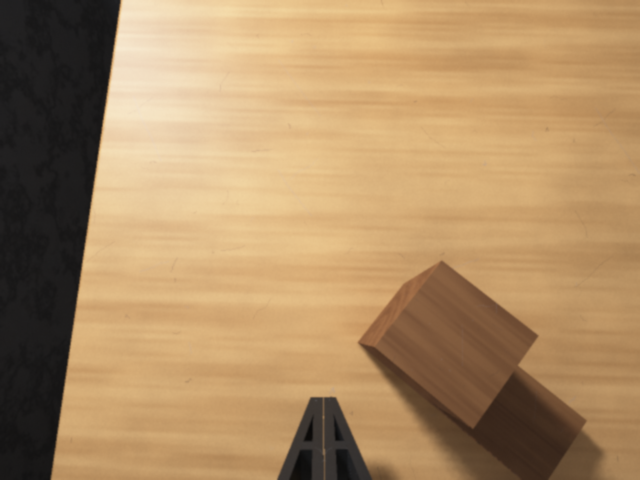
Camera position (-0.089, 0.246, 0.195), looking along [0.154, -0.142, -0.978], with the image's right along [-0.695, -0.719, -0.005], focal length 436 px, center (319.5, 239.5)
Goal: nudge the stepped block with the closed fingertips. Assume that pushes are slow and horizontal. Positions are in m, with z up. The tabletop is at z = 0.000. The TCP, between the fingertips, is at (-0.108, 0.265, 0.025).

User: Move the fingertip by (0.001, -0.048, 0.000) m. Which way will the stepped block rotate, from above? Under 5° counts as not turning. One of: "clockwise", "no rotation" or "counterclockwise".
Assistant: clockwise

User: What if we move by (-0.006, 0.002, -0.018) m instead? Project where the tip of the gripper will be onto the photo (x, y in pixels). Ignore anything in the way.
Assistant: (329, 416)

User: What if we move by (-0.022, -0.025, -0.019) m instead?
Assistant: (404, 397)

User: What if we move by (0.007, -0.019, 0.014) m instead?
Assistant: (349, 358)

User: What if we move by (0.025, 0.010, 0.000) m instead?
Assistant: (257, 376)

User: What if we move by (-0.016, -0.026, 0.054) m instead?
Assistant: (445, 419)

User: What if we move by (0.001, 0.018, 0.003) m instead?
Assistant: (284, 444)
